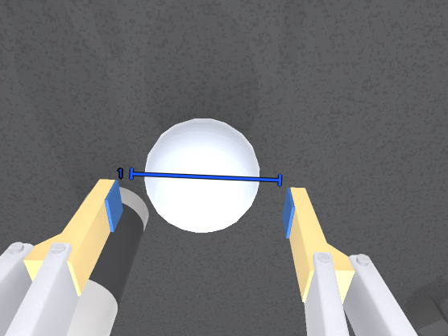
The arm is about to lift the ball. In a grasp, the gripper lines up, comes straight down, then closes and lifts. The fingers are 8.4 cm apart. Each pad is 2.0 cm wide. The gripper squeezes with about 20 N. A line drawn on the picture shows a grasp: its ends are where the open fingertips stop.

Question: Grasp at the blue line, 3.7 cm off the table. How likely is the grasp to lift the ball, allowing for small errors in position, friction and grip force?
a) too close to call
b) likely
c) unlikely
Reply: b
